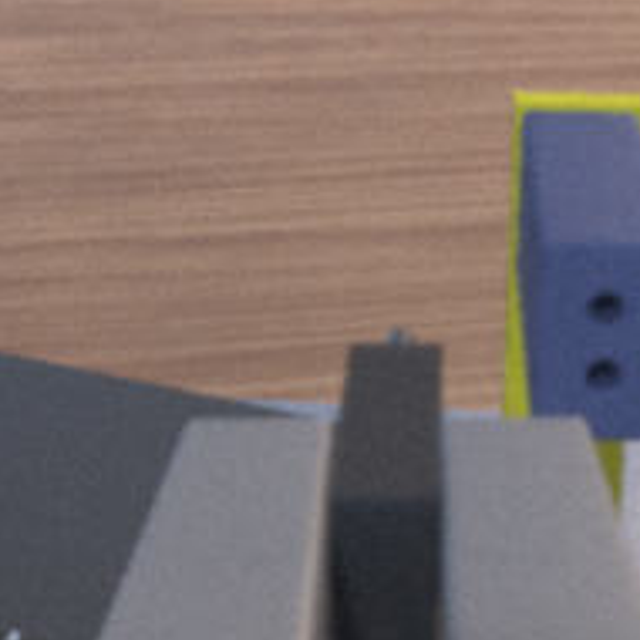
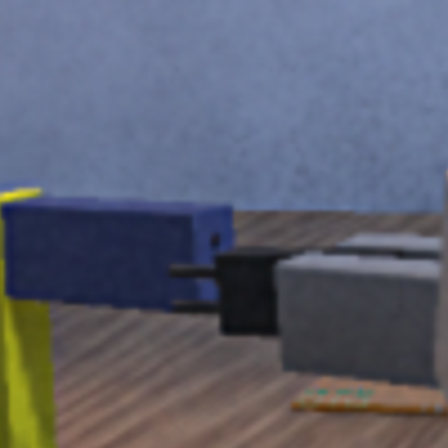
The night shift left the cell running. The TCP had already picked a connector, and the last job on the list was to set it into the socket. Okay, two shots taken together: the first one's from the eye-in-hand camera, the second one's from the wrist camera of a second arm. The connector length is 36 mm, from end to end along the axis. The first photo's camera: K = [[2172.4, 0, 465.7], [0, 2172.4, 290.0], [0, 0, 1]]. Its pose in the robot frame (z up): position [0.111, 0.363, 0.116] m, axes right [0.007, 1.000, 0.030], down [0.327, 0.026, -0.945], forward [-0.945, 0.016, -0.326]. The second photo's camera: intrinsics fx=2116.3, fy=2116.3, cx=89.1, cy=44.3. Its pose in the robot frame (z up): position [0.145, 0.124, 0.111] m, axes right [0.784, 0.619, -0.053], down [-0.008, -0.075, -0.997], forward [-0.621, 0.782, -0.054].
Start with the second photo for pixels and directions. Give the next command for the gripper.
Tilt the connector's rear end 2 degrees toward the bottom of the picture, pivoting on its tip. Shift the connector 5 mm toward the top of the picture and 14 mm further from the camera. Then push it straight in.
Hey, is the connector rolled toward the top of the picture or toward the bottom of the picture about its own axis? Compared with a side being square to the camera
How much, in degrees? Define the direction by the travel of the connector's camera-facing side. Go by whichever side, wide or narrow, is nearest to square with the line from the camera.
Unclear from this view: somewhere between 2 degrees down and 40 degrees down. A closer look or another angle would help.
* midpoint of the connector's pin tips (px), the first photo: [400, 375]
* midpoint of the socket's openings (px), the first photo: [604, 344]
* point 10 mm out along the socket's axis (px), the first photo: [614, 397]
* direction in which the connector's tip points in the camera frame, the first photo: [0.00, -0.29, 0.96]
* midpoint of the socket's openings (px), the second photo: [217, 259]
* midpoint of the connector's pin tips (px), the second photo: [174, 288]
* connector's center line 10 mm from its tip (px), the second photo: [232, 290]
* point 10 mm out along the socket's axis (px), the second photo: [274, 263]
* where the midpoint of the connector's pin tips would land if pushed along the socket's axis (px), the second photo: [159, 287]
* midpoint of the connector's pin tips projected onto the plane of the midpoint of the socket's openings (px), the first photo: [401, 363]
